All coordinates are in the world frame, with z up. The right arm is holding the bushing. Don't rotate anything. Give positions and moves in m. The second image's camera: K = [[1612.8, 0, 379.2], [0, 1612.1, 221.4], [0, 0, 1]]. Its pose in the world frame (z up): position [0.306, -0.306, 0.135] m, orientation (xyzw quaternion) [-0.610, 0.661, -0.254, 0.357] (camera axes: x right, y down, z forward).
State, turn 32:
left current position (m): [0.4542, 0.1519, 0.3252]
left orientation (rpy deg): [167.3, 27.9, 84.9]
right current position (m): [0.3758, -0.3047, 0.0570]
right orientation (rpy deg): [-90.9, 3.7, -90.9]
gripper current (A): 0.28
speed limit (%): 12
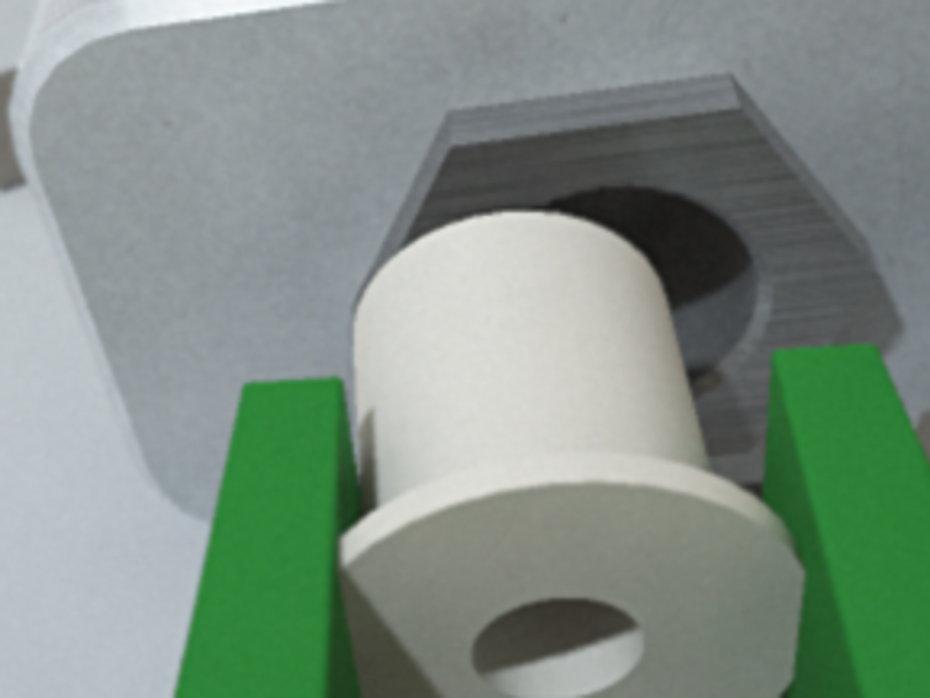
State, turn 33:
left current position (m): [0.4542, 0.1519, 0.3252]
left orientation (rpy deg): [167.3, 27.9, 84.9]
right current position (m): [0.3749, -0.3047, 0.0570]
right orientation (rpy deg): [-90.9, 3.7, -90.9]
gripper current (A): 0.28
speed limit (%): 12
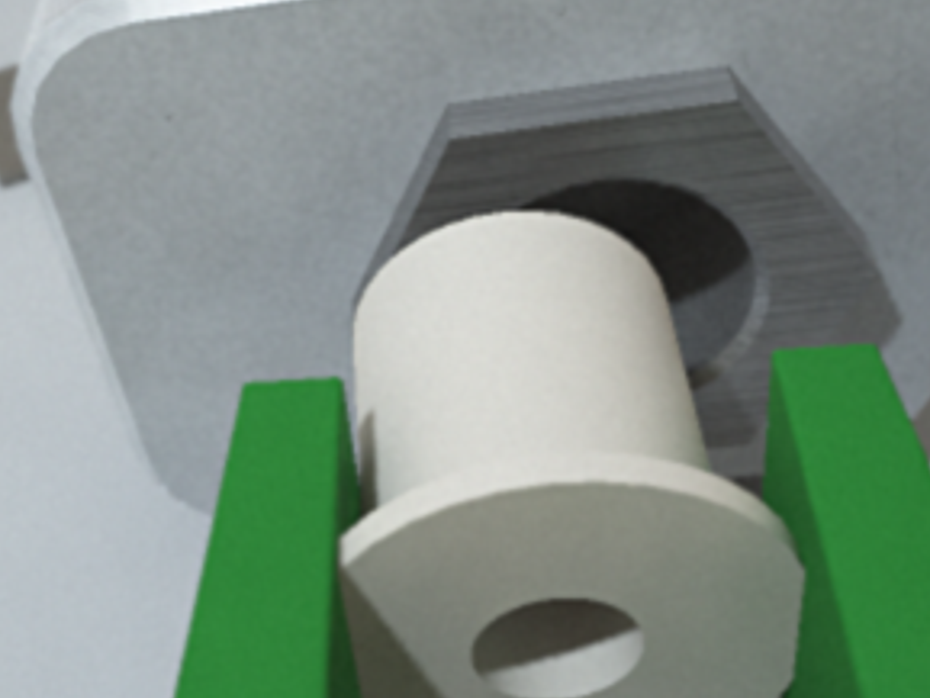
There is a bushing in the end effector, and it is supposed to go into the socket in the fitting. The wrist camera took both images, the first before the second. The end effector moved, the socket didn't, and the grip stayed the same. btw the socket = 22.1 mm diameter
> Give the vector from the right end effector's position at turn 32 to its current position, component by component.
[-0.0009, 0.0000, 0.0000]
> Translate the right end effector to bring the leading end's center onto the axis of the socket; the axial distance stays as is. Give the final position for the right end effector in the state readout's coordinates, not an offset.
[0.3749, -0.3122, 0.0507]
